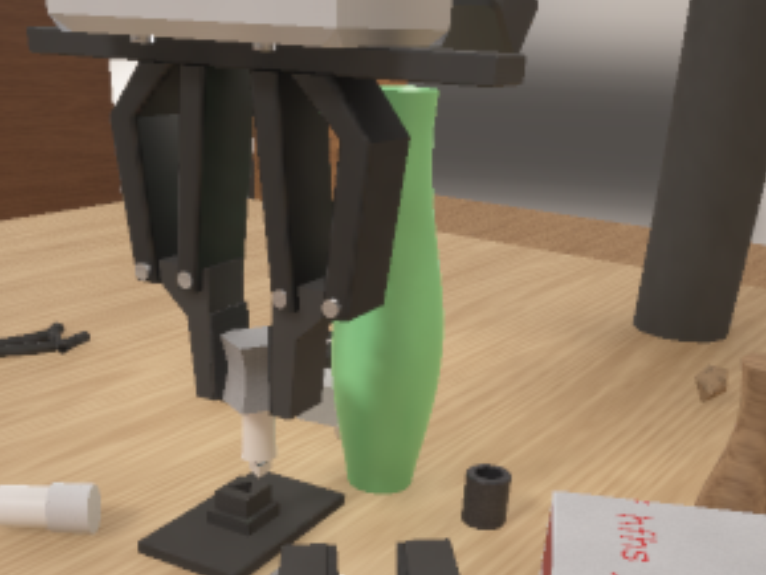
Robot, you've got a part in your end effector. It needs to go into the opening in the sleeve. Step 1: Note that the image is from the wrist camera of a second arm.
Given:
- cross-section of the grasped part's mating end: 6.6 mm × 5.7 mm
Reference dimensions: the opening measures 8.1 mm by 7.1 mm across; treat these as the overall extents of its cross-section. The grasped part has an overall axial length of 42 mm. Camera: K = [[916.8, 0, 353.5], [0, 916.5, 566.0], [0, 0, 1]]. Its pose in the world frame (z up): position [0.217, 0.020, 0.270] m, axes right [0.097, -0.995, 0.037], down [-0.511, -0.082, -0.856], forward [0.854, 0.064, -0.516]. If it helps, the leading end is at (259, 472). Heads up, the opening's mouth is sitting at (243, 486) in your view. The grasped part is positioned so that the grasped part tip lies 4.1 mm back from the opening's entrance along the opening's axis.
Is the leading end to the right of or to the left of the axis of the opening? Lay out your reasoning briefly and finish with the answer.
Leading end at (259, 472), opening at (243, 486)
Gap along the axis ≈ 4.1 mm
Pushed straight in, it lands at (260, 484)
Its miss has a component of 17.1 px right
Scale that way ≈ 3.31 px/mm
Offset = 17.1 / 3.31 = 5.2 mm
=> Right
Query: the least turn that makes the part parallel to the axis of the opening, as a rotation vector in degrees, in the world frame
[0, 0, 0]
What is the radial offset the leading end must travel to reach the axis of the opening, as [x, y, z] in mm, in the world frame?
[-2.1, 4.8, 0.0]
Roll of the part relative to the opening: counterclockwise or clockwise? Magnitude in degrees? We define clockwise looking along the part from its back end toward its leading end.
Hard to tell from this view: probably between 74° clockwise and 18° clockwise. I'd look again from closer, or from another side.
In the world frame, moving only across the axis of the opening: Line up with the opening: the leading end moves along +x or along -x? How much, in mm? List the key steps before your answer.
Move right ≈ -5.2 mm, along [0.20, -0.98, 0.00]
Move to the far side ≈ -1.1 mm, along [0.98, 0.20, 0.00]
x: -5.2 × 0.2 + -1.1 × 0.98 = -2.1 mm
=> -x, 2.1 mm
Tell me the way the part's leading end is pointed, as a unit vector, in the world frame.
[0.00, 0.00, -1.00]
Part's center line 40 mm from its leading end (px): (257, 343)
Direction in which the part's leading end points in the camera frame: [-0.04, 0.85, 0.52]
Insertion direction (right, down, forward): [-0.04, 0.86, 0.52]
